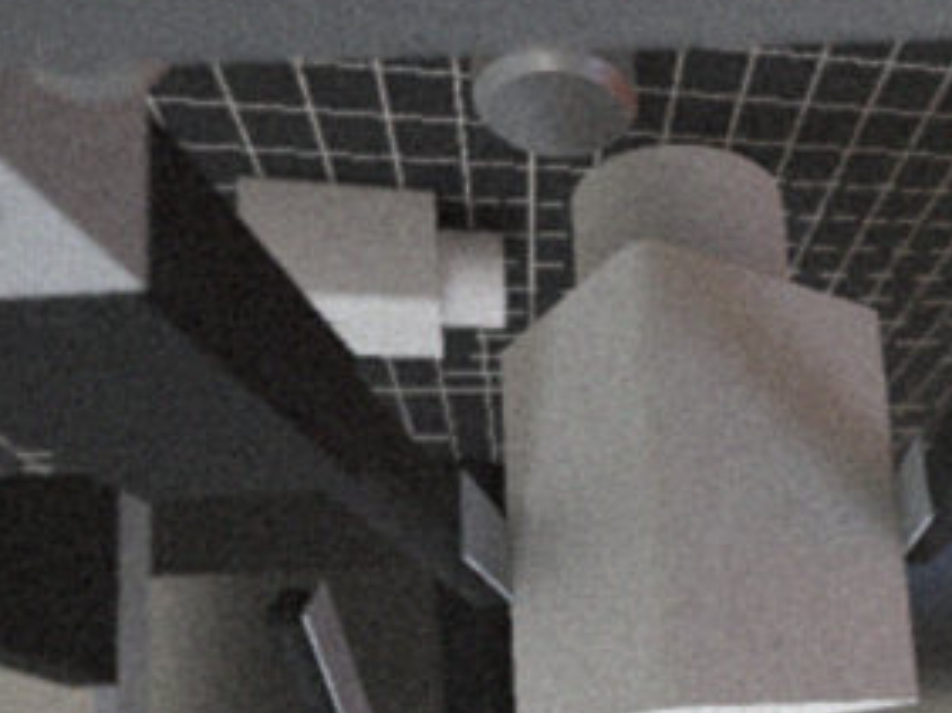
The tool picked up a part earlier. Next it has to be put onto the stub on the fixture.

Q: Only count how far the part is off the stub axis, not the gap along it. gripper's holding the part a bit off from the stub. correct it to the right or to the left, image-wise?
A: to the left
